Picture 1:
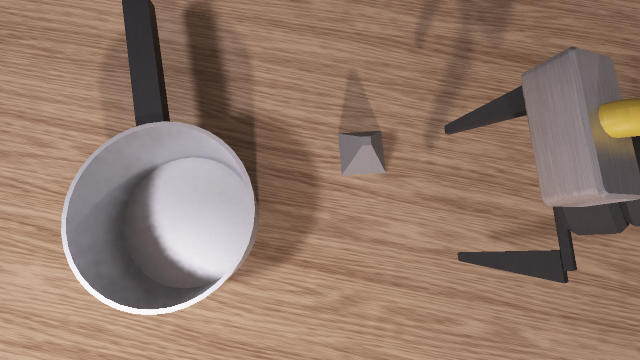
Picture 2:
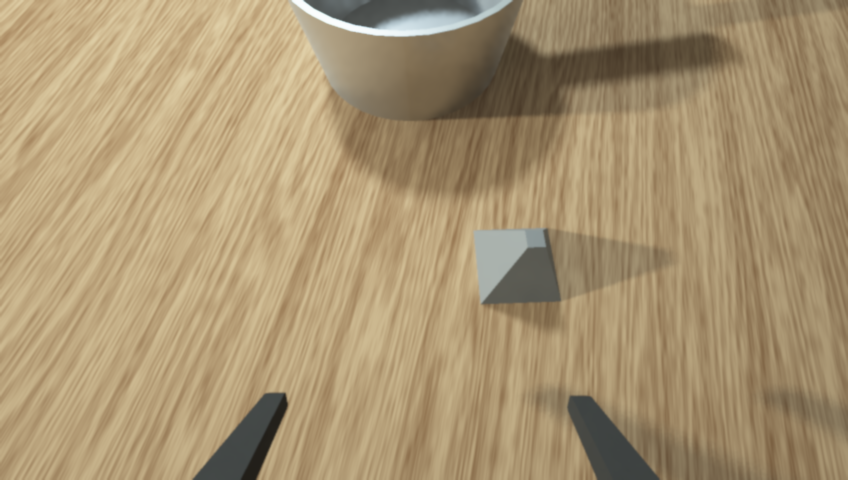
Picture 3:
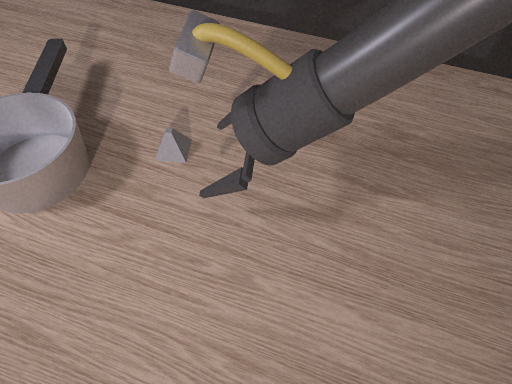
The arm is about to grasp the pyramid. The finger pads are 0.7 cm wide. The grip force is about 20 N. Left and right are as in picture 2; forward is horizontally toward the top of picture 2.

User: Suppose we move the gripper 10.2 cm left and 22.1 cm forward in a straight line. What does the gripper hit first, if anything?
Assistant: The pan
